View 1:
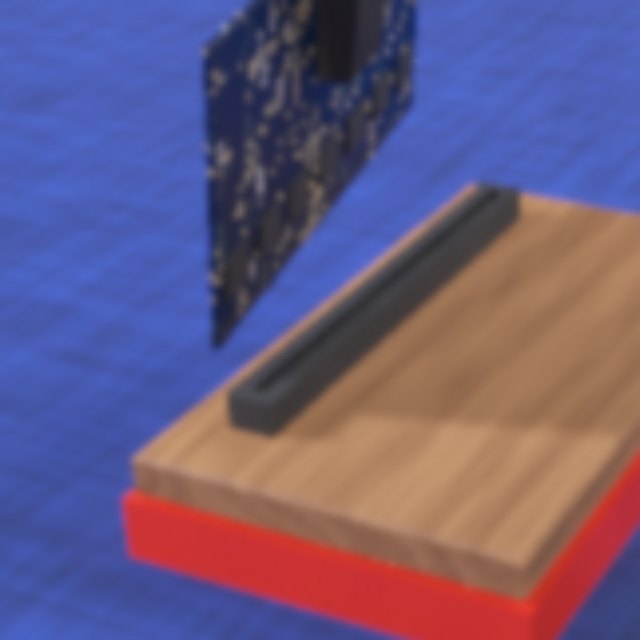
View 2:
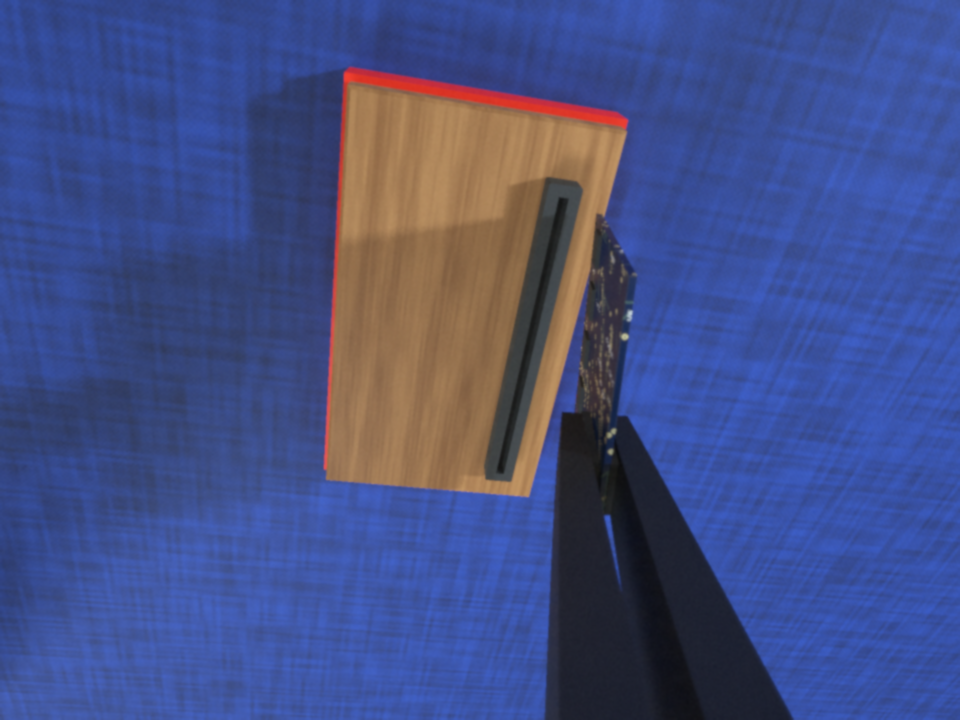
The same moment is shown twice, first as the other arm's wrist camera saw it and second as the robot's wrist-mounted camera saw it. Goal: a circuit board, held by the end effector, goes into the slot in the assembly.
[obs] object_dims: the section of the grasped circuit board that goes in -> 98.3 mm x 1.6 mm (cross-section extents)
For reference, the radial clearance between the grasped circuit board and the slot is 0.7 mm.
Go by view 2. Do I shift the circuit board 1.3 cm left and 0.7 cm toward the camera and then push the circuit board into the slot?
No. Tilt the circuit board's rear end 4.8 degrees right and 8.7 degrees away from the camera, pivoting on its leading end. Roll it 7.3 degrees clockwise, as seen from its rear end. Then make that move, and guide it straight in.
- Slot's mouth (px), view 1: (390, 279)
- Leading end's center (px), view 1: (322, 216)
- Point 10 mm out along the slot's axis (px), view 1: (388, 234)
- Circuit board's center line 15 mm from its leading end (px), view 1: (323, 151)
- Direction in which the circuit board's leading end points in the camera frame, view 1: [-0.08, 0.76, 0.65]
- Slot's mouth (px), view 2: (527, 352)
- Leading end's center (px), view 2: (580, 376)
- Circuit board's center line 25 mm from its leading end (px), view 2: (588, 416)
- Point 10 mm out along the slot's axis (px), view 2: (532, 369)
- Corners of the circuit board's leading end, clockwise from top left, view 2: (595, 222), (600, 223), (569, 503), (564, 502)
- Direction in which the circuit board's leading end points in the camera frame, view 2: [0.07, -0.40, 0.91]
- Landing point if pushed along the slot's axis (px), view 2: (574, 358)
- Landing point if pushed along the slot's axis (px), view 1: (325, 265)
